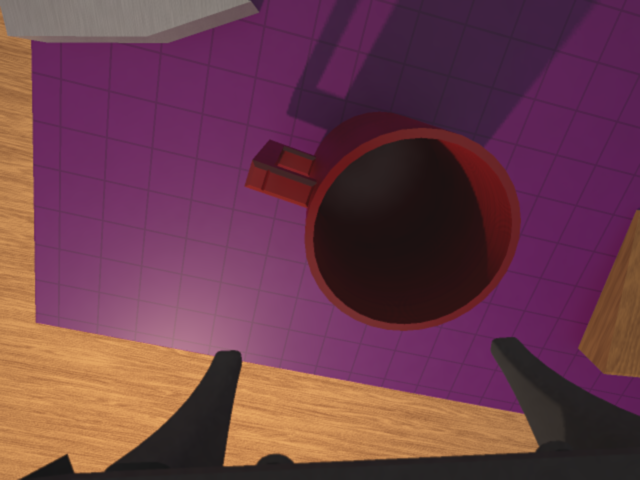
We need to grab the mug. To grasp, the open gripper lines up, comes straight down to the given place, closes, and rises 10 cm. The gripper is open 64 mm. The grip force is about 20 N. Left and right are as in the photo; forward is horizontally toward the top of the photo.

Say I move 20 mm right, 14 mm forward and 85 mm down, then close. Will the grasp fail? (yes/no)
yes

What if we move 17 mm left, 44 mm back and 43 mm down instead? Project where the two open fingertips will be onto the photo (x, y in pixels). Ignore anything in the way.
(226, 380) and (386, 373)

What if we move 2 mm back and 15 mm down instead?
(250, 331) and (469, 321)
